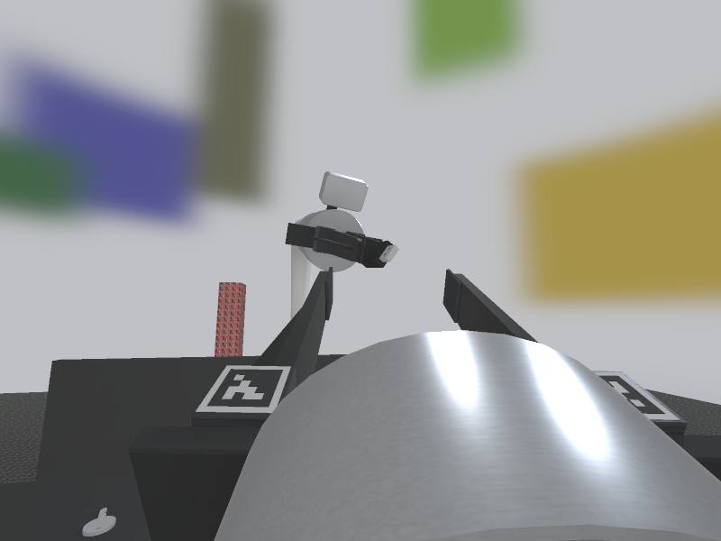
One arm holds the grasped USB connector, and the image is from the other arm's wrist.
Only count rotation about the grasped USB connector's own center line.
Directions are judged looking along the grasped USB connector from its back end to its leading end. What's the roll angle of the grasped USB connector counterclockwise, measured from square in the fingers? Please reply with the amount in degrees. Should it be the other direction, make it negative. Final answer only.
+30
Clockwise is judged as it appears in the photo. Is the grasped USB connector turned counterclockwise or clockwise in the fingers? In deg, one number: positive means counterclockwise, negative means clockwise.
-30
